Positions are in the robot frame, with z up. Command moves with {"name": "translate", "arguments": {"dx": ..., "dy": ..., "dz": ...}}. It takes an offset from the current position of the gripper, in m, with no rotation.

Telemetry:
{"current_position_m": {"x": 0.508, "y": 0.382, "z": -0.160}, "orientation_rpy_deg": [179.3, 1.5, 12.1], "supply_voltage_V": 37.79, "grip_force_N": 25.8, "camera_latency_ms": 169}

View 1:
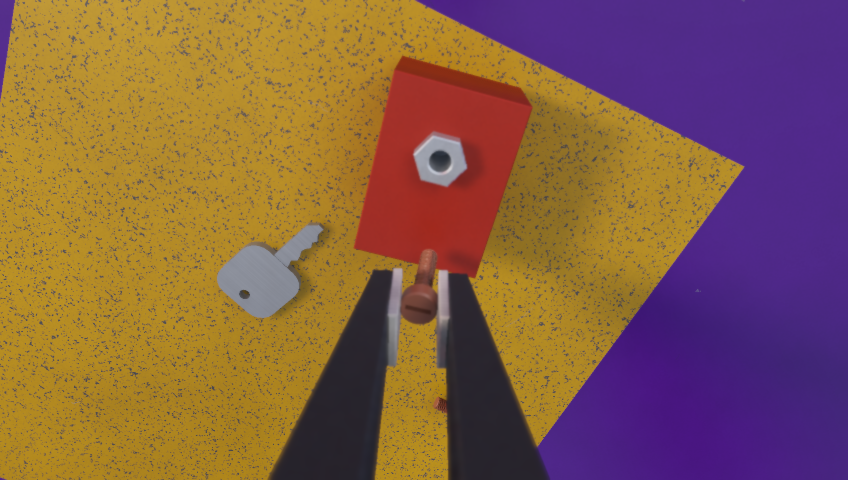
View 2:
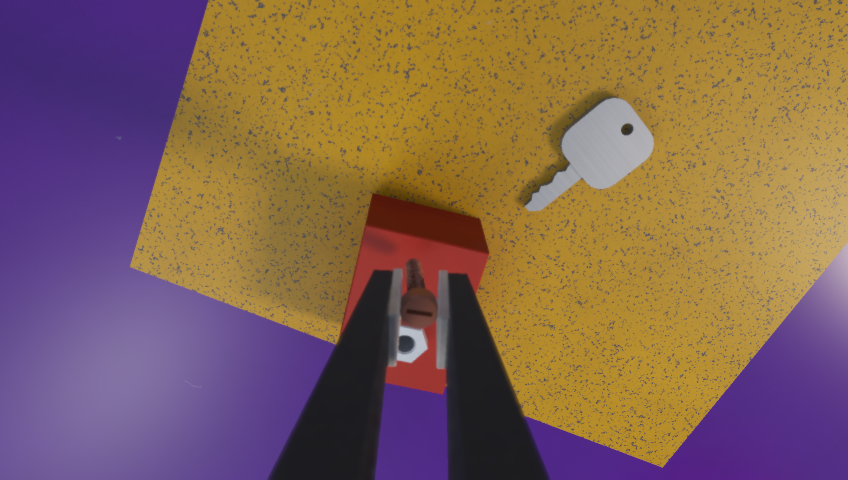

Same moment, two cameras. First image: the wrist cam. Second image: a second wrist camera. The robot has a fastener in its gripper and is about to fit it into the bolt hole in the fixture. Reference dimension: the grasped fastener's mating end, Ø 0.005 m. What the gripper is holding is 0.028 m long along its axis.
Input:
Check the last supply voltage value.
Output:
37.79 V
